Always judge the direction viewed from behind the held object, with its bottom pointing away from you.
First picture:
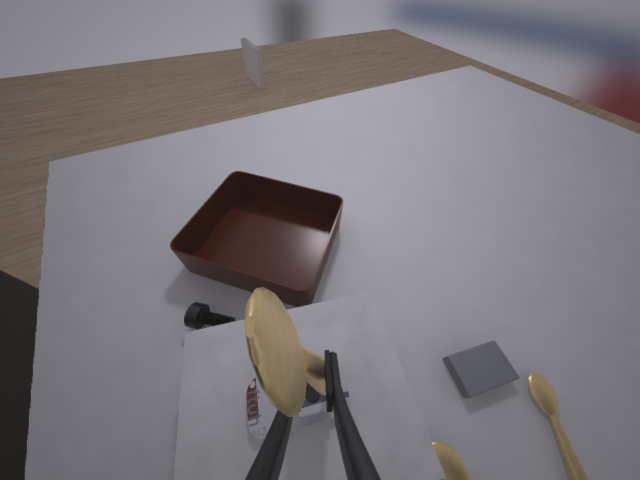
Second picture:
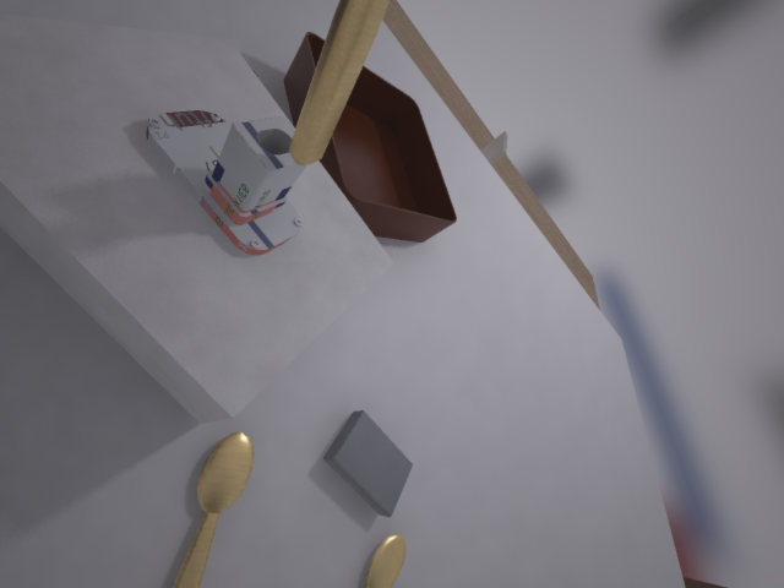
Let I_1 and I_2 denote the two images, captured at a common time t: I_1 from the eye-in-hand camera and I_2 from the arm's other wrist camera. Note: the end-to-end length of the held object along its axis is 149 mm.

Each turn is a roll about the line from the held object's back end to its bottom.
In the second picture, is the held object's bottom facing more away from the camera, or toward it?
Away
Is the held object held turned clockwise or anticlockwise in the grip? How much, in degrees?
Anticlockwise, 14°
